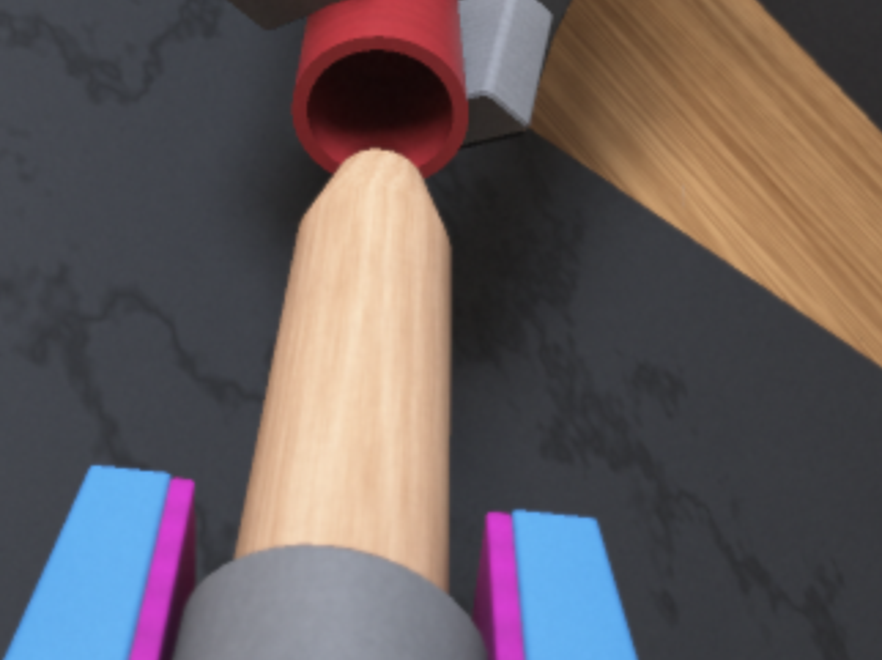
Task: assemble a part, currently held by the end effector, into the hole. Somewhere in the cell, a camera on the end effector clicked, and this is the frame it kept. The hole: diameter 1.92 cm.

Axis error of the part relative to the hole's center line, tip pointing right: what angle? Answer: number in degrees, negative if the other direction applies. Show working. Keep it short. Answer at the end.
Tip at [379, 186]
30 mm back along its center line: [357, 410]
If it were straight, that would be at [370, 404]
The difference has a component of 13.3 px left
At about 11.06 px/mm, that's 13.3 / 11.06 = 1.2 mm
Its tail end leans asin(1.2 / 30) = 2° that way, so its tip points right
So: 2
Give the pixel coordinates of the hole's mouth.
[379, 113]
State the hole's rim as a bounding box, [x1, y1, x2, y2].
[306, 49, 453, 175]
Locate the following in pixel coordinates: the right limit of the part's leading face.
[423, 190]
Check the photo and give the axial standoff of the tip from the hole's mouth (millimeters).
14.5 mm
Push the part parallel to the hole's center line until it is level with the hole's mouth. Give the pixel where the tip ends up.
[382, 114]
